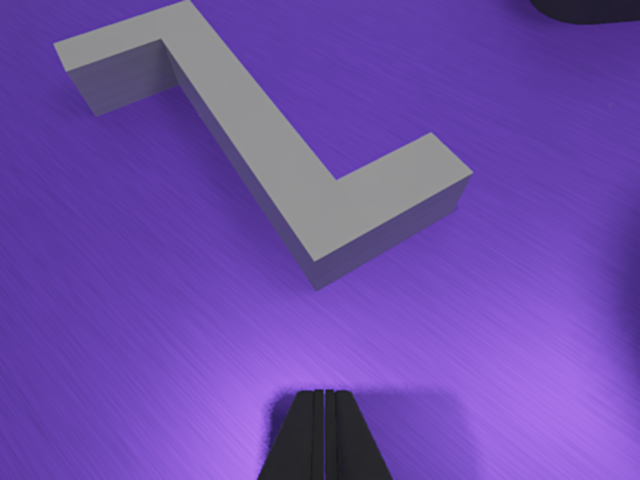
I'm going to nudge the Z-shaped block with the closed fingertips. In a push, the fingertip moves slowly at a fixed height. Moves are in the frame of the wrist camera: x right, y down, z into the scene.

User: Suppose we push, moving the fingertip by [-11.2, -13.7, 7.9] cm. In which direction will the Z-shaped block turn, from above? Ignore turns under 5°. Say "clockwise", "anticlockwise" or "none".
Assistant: clockwise

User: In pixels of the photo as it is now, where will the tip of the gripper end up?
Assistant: [75, 24]

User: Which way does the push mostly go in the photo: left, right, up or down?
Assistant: up

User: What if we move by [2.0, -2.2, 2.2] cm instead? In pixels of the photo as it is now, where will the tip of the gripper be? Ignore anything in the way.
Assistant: [389, 297]

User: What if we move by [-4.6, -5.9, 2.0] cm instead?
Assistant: [172, 174]
